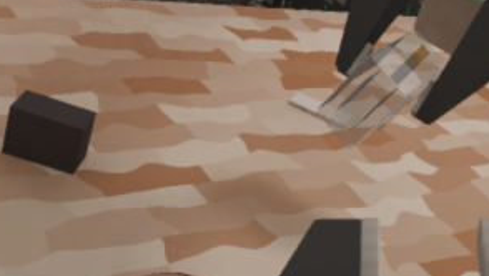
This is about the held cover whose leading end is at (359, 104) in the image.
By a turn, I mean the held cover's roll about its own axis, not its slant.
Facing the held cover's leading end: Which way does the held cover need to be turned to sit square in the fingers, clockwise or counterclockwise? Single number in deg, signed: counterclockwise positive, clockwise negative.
20
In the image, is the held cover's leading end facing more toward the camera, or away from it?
Toward
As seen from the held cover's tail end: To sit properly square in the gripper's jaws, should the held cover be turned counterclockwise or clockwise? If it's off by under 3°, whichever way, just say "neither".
Clockwise
